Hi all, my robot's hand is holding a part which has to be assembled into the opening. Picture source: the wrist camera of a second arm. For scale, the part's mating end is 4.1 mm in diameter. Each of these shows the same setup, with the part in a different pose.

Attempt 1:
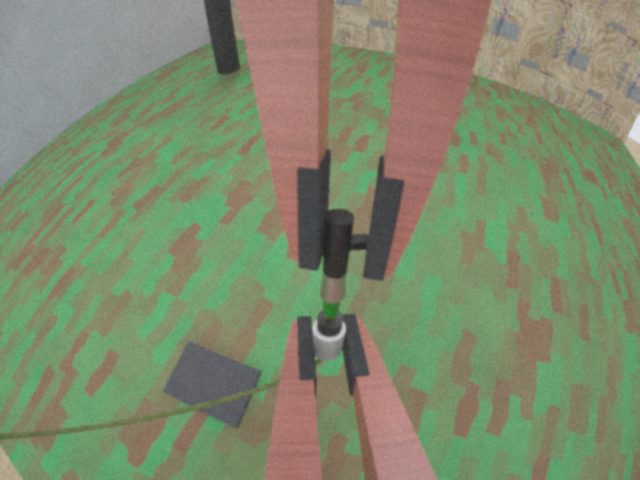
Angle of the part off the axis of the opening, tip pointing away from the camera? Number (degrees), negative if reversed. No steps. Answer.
0

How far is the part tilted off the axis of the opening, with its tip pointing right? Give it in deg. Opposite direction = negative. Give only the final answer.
0

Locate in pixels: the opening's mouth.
x=330, y=318

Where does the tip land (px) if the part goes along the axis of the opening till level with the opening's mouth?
x=330, y=318

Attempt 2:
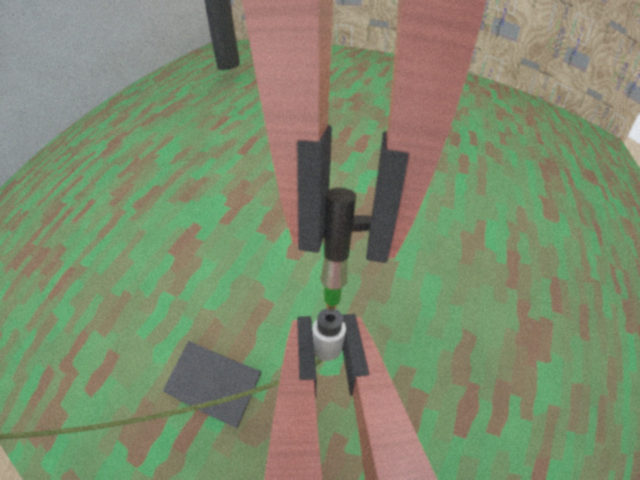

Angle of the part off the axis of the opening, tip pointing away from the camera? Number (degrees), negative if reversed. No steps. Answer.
0

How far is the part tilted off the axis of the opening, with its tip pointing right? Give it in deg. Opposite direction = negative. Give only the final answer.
0

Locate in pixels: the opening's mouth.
x=330, y=318

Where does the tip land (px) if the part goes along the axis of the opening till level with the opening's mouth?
x=330, y=318

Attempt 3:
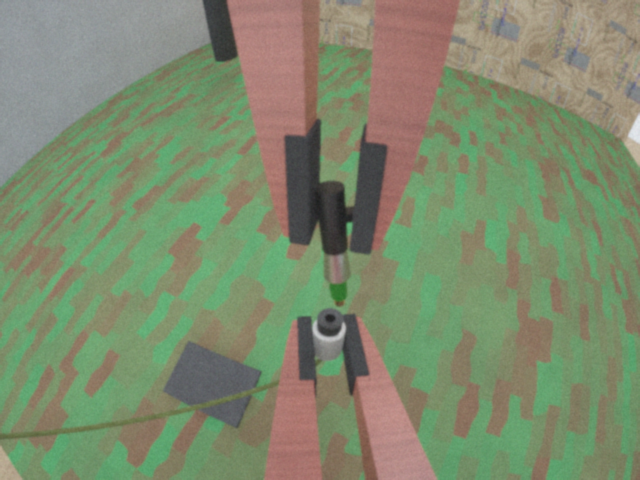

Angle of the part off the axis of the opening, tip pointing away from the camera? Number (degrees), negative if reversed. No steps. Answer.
-1

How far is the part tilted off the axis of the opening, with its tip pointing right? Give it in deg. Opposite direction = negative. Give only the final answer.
+8

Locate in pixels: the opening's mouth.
x=330, y=318

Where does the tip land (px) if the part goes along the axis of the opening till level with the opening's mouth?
x=337, y=317

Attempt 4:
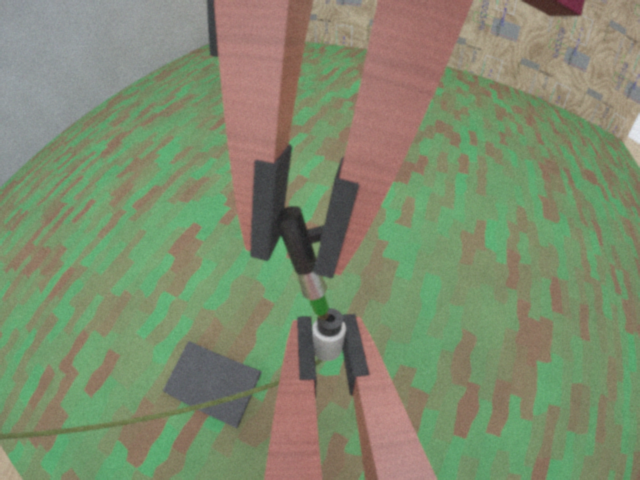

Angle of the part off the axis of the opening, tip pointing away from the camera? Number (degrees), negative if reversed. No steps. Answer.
-1

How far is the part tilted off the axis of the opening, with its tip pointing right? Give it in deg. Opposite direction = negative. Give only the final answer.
+15

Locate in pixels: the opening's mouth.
x=330, y=318

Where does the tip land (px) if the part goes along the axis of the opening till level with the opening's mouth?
x=323, y=317

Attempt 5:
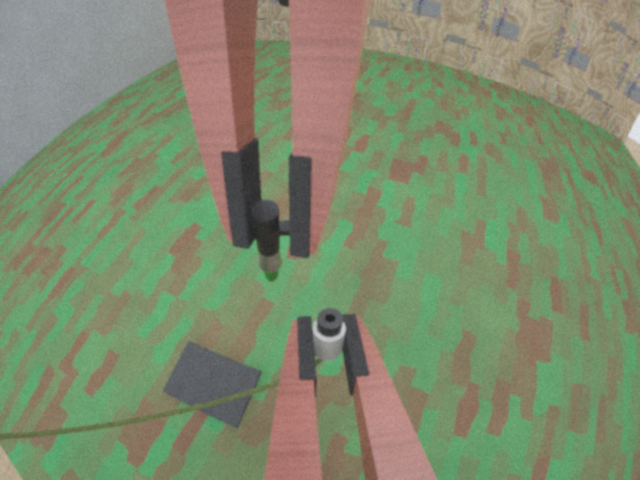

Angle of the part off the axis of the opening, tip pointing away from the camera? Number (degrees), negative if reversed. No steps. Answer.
+19

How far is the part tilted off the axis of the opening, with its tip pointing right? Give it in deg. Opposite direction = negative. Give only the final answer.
-2

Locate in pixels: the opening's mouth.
x=330, y=318

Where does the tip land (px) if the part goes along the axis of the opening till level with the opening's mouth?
x=272, y=280

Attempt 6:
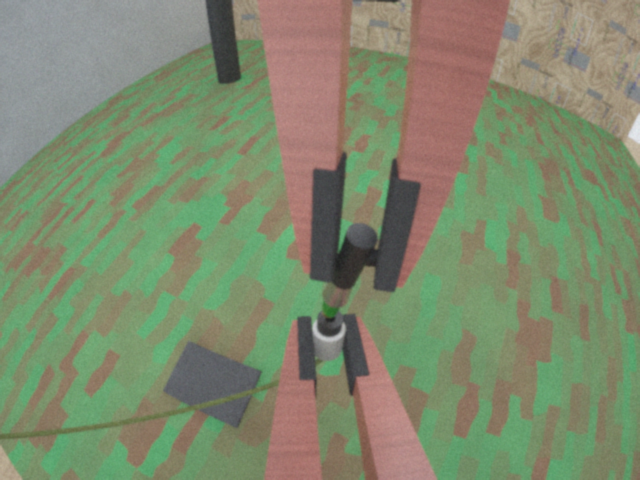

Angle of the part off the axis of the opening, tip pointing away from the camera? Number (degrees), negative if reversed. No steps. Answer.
+12

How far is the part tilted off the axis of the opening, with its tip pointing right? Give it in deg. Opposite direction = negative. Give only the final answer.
-9

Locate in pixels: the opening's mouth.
x=330, y=318

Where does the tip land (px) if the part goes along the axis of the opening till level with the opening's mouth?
x=327, y=318

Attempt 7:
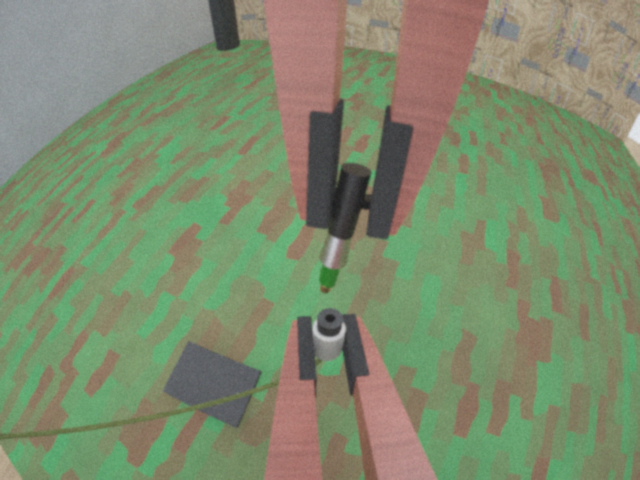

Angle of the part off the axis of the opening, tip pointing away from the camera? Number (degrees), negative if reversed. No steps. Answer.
-1

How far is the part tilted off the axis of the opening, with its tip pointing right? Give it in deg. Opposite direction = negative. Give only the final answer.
-8

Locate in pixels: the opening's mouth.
x=330, y=318

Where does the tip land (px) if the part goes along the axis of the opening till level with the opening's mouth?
x=323, y=314
